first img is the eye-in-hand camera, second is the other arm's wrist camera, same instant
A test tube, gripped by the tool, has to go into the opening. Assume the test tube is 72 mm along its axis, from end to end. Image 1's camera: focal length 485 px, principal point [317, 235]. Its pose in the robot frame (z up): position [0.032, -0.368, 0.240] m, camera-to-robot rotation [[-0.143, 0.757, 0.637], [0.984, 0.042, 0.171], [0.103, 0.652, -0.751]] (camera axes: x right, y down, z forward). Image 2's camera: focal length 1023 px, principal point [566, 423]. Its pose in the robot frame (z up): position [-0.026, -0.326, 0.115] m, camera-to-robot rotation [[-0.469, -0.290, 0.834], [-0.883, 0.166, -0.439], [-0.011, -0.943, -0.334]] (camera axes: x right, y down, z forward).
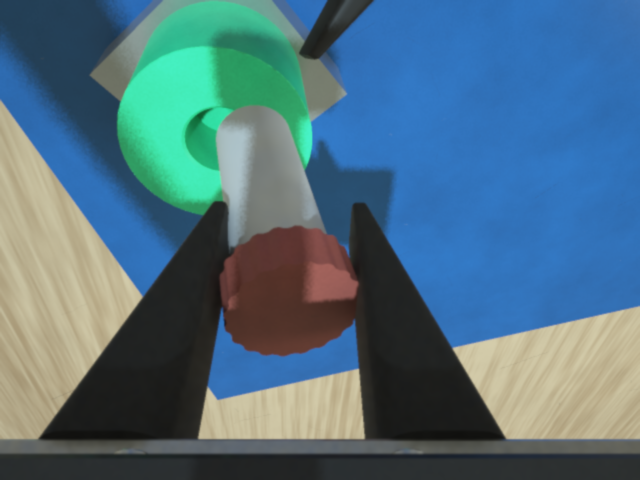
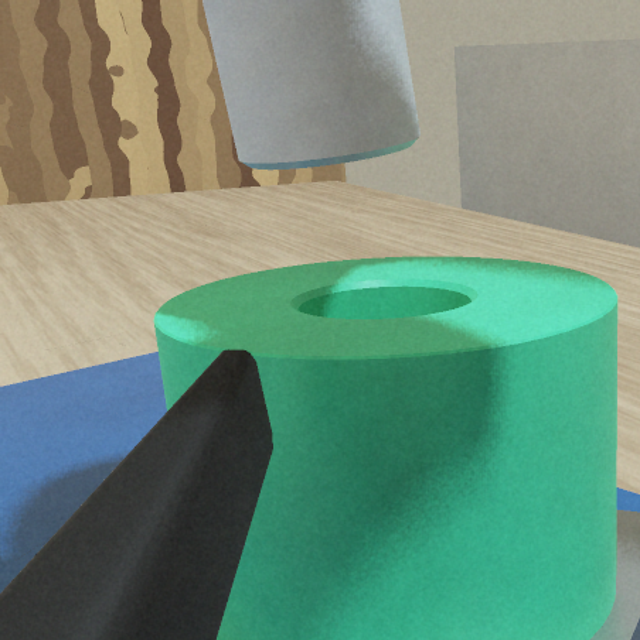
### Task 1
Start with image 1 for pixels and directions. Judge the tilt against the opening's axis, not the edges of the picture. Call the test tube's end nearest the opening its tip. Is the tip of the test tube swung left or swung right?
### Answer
It's swung left.
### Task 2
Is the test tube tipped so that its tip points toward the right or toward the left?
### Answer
Its tip points toward the left.
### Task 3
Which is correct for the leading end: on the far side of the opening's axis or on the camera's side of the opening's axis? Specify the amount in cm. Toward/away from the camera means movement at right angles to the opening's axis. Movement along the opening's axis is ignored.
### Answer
1.56 cm to the camera's side
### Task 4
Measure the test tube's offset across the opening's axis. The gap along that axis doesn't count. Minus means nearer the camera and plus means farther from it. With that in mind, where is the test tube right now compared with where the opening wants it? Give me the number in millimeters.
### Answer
-15.6 mm
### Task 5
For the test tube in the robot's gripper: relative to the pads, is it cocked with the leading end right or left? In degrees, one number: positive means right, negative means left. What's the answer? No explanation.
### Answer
-12
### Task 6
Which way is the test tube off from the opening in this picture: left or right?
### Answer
right
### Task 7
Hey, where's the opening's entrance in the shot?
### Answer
[221, 142]
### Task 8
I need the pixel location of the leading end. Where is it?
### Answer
[253, 138]
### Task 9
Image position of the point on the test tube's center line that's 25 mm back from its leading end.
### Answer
[264, 183]
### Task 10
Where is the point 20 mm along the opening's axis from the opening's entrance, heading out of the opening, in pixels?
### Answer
[218, 172]
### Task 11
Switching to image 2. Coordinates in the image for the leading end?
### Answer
[332, 154]
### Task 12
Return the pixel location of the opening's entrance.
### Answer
[385, 297]
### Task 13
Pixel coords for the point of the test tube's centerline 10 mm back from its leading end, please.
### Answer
[316, 73]
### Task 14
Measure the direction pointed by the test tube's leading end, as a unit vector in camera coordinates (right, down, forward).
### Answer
[0.11, 0.92, 0.39]
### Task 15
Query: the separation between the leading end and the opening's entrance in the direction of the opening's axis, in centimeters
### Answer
2.30
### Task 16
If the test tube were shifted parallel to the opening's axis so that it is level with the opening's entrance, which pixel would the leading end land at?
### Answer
[347, 327]
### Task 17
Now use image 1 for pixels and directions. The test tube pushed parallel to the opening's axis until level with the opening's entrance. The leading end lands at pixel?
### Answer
[253, 105]
